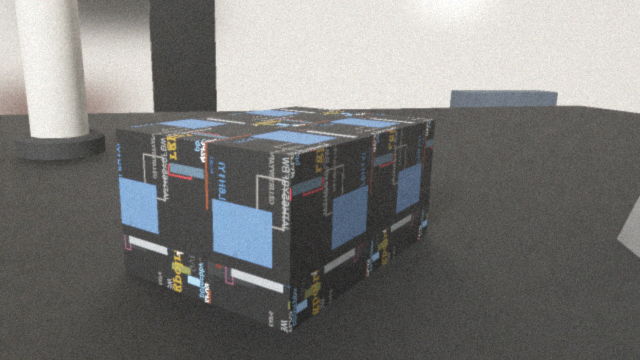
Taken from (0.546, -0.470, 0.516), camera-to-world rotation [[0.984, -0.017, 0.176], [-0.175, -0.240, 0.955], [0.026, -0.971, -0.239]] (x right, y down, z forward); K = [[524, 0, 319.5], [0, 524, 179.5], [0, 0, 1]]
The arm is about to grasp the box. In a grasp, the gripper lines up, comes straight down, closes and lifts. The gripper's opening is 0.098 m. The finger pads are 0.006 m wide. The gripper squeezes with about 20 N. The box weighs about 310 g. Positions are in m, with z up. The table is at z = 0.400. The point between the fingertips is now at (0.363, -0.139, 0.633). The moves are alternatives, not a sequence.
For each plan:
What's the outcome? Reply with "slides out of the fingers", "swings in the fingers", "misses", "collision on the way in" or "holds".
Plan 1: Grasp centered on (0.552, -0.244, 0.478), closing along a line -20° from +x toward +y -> misses
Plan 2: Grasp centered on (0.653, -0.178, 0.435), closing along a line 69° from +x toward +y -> slides out of the fingers
